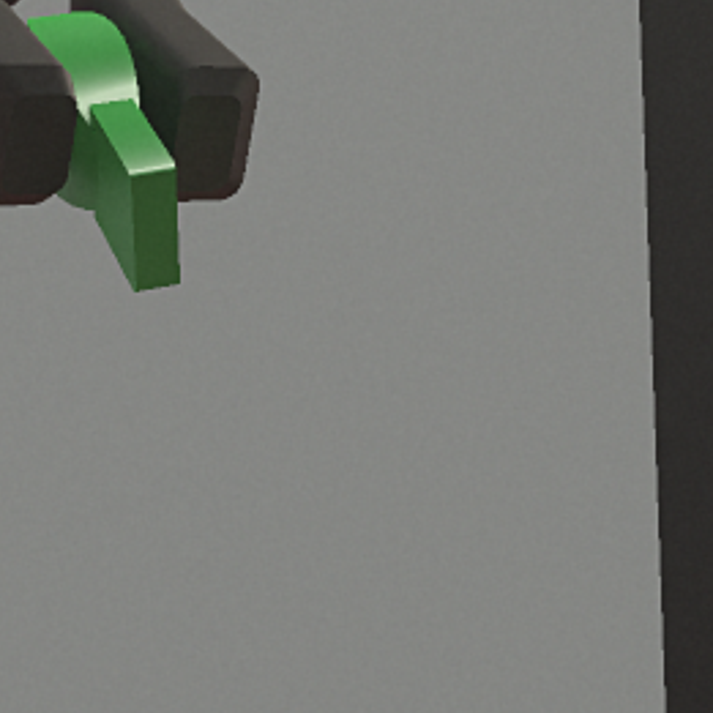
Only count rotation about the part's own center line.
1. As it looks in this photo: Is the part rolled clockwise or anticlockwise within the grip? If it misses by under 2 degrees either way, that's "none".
Anticlockwise
